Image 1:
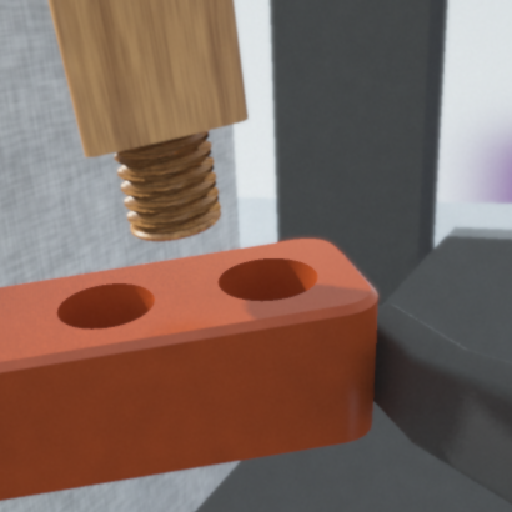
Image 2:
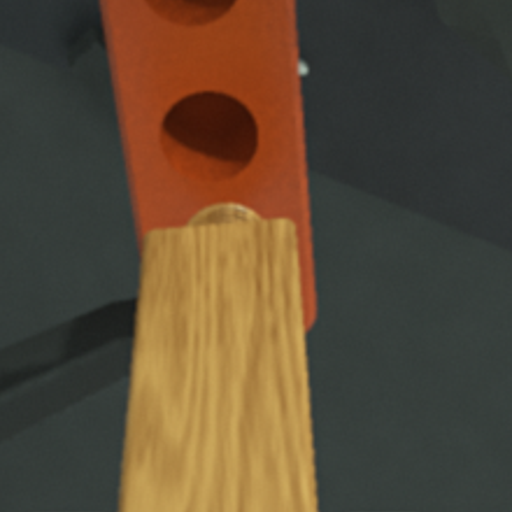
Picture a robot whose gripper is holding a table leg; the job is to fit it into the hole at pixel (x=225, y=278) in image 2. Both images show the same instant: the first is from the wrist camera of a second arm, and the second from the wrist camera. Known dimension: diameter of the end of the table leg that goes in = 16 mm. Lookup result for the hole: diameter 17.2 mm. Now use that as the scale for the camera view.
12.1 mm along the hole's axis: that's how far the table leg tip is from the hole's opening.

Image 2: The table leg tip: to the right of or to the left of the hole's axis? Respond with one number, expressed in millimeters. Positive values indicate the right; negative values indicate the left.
0
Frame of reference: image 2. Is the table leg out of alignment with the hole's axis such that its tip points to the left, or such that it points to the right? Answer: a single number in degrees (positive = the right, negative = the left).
0
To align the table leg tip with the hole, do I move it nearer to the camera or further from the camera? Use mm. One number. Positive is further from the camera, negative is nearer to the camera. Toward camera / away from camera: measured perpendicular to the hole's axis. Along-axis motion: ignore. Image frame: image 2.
15
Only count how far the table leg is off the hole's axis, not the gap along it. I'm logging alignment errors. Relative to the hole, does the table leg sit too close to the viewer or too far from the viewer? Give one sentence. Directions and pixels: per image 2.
It sits too close to the viewer.
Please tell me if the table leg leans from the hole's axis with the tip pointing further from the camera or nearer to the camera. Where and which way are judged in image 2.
further
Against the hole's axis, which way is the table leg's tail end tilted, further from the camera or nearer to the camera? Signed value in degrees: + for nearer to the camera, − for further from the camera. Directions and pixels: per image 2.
4
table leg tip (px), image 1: [176, 223]
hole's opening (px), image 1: [267, 278]
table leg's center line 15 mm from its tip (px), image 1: [159, 133]
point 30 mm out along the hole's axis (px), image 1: [260, 101]
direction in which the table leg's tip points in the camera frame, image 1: [0.20, 0.83, 0.52]
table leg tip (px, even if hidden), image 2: [225, 243]
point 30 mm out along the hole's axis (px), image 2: [225, 374]
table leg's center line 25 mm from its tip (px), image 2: [225, 315]
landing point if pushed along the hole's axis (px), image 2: [225, 207]
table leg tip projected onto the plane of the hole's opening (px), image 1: [183, 288]
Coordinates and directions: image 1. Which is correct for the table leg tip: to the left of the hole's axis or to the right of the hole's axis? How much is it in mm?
15 mm left
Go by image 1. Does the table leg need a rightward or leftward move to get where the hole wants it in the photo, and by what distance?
Rightward, 15 mm
